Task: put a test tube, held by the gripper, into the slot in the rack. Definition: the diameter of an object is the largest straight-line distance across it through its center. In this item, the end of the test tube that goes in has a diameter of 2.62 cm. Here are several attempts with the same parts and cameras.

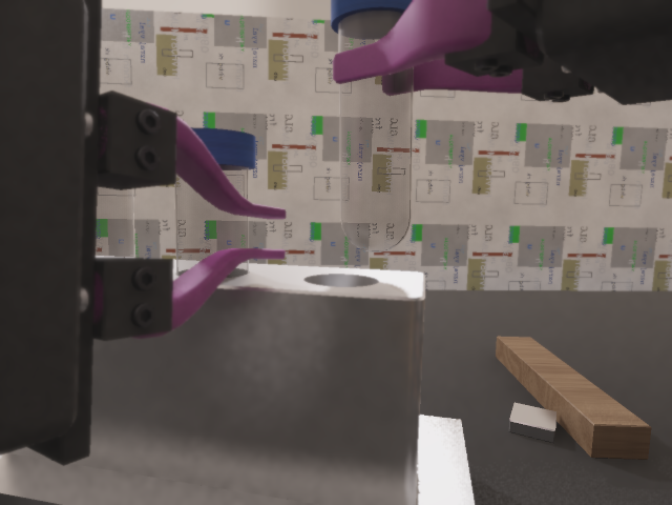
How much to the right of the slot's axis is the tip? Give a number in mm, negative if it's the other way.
12.2
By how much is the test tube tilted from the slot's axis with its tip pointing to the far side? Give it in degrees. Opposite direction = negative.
2.7
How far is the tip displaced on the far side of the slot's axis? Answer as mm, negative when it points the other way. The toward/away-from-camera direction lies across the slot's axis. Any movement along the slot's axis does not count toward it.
11.6
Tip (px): (375, 251)
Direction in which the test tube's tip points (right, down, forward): [0.01, 0.99, 0.16]

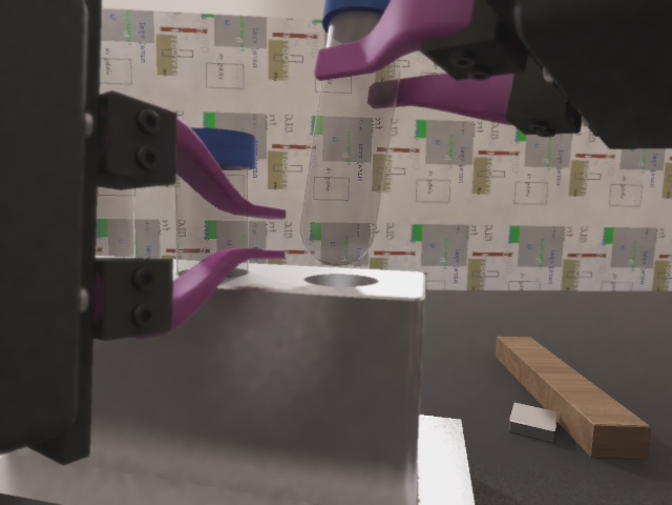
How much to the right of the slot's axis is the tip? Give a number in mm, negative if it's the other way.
-3.5
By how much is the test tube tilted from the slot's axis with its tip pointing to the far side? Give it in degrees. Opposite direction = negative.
-3.4
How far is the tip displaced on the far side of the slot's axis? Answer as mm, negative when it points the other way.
-3.1
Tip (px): (331, 265)
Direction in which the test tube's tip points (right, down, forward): [-0.15, 0.99, 0.06]

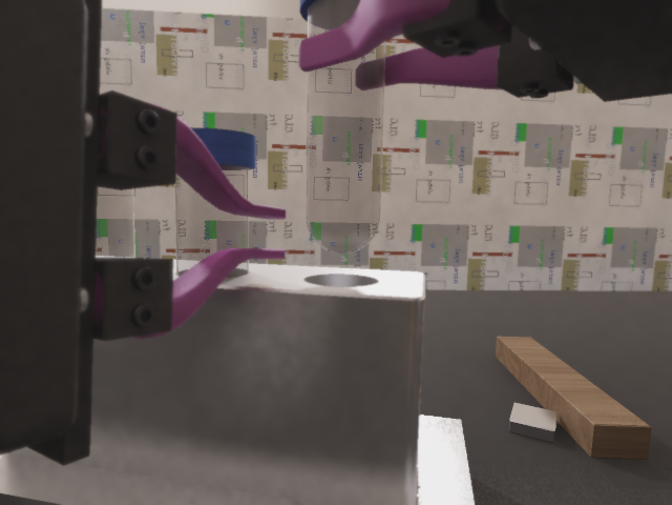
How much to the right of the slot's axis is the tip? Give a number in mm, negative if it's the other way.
0.0
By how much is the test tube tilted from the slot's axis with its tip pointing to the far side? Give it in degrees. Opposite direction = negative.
0.0
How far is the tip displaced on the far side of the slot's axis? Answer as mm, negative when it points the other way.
0.0
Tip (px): (342, 252)
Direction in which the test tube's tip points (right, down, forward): [-0.02, 0.99, 0.11]

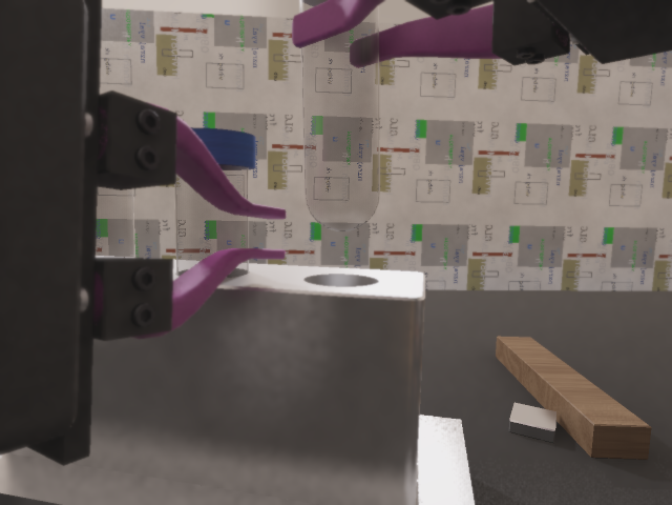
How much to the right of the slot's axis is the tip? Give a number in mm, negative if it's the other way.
0.2
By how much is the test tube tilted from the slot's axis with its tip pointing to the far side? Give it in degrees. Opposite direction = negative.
0.0
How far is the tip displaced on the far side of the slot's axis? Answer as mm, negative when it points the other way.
-0.1
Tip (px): (342, 230)
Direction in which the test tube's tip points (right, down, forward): [0.02, 0.99, 0.11]

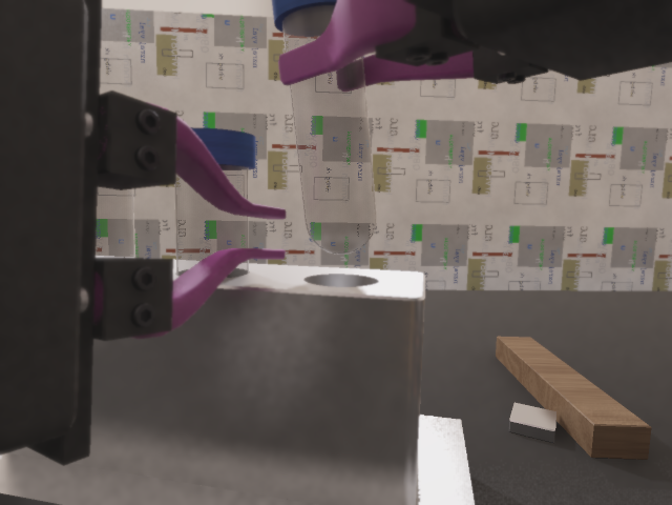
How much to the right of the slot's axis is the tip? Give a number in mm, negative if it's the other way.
0.8
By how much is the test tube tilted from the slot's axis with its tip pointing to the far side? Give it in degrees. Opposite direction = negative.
3.3
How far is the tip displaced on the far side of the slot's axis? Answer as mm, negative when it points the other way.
6.6
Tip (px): (344, 253)
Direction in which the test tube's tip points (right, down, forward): [0.10, 0.98, 0.17]

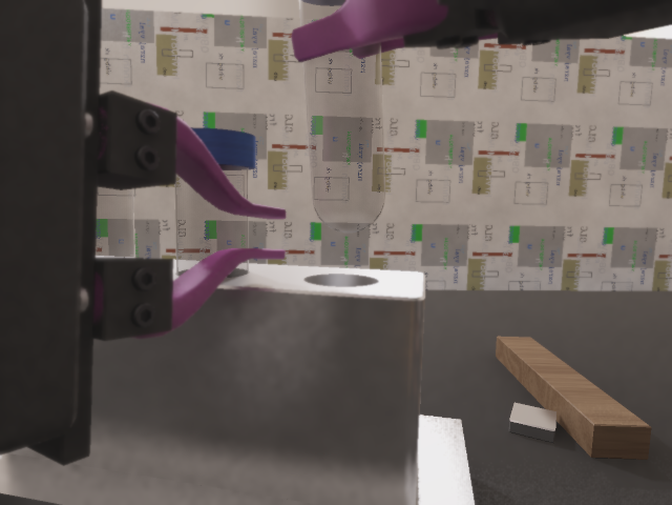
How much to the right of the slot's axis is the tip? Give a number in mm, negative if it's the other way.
2.8
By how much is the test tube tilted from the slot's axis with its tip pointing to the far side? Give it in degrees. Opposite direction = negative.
4.5
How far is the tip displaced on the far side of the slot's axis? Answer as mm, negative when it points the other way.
3.7
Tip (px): (350, 231)
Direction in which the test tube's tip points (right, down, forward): [0.05, 0.98, 0.19]

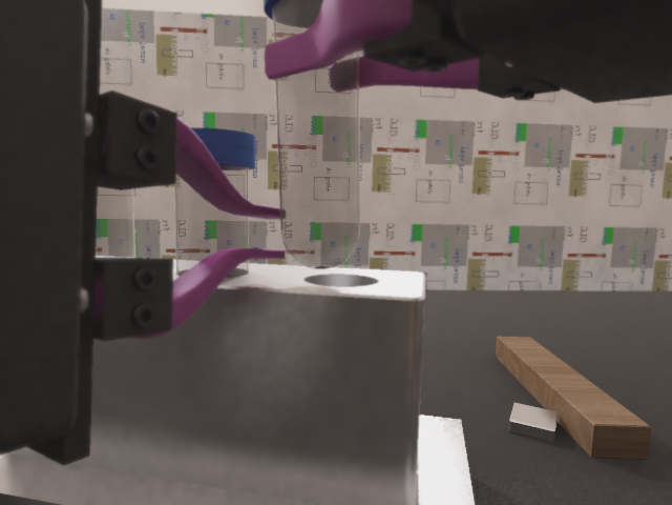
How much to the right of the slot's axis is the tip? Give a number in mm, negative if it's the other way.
-7.0
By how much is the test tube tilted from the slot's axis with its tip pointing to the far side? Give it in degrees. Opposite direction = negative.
3.4
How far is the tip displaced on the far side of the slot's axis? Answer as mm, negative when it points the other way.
-7.3
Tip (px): (321, 267)
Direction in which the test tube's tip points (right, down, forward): [0.02, 0.98, 0.17]

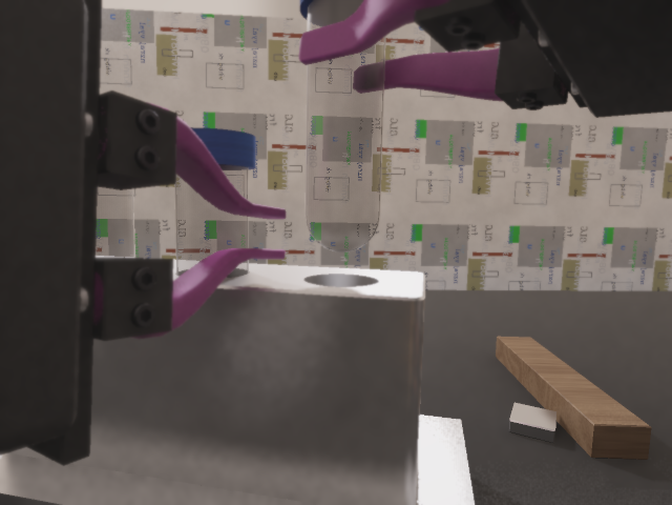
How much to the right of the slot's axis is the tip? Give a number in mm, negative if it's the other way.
-0.1
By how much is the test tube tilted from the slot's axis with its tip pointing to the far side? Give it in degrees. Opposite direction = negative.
0.0
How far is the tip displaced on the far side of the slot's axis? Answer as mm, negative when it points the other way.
-0.1
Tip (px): (341, 251)
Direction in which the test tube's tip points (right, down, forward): [-0.02, 0.99, 0.11]
